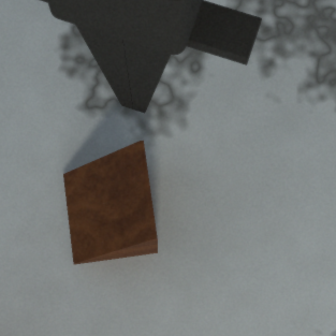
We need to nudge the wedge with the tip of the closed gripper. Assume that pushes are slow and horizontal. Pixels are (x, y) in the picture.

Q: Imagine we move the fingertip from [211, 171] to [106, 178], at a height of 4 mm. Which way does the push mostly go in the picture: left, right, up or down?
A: left

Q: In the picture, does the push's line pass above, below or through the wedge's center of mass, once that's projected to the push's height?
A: Above it

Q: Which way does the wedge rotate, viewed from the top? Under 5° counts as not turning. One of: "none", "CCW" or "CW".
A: CCW
